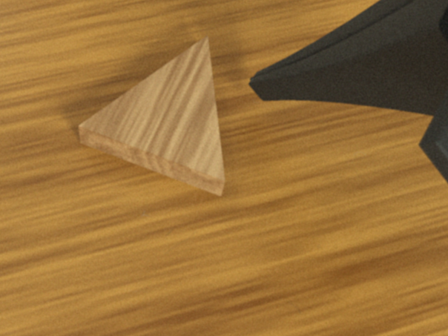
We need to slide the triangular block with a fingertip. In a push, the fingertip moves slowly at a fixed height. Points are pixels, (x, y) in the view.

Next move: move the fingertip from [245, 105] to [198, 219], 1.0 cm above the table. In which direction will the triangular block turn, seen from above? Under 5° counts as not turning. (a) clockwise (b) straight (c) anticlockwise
a
